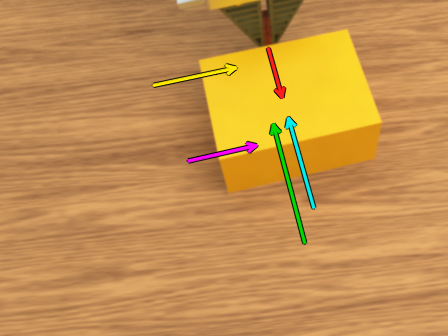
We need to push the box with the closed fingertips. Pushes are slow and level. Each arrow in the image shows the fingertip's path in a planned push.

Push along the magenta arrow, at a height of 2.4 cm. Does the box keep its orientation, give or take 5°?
No.

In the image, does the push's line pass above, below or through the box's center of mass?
Below it

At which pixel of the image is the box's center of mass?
(288, 110)

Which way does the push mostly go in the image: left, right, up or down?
right

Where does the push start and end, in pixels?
From (188, 160) to (255, 145)
